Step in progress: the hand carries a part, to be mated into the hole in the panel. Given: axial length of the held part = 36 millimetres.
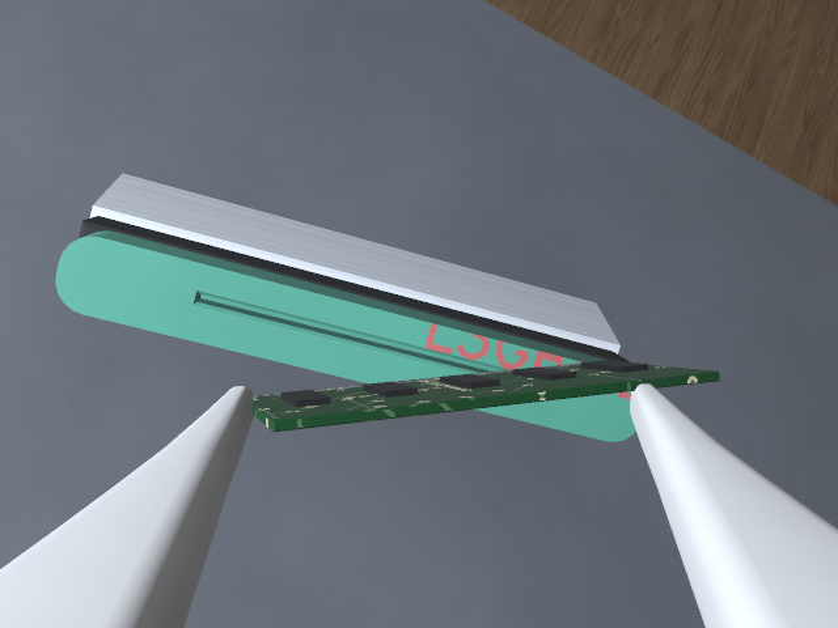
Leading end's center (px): (434, 381)
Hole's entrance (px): (357, 338)
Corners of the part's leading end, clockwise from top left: (249, 395), (595, 361), (595, 369), (250, 404)
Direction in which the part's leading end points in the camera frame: [-0.32, 0.01, 0.95]
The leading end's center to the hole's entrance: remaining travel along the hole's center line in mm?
Unclear when looking along the axis: roughly 32 to 52 mm. A side view would help.
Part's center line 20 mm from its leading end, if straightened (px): (453, 413)
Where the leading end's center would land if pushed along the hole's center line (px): (411, 342)
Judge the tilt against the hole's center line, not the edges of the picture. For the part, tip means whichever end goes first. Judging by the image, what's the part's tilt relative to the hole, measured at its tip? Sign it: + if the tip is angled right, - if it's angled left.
-11°
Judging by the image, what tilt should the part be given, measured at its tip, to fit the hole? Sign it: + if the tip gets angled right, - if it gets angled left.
11°
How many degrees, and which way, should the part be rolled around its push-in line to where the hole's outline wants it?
18° clockwise.
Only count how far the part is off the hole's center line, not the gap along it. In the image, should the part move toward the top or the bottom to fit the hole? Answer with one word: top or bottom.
top
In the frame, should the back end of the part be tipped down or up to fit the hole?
down
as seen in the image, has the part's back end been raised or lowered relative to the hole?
it's been raised.
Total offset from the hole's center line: 12.5 mm
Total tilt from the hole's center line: 15 degrees
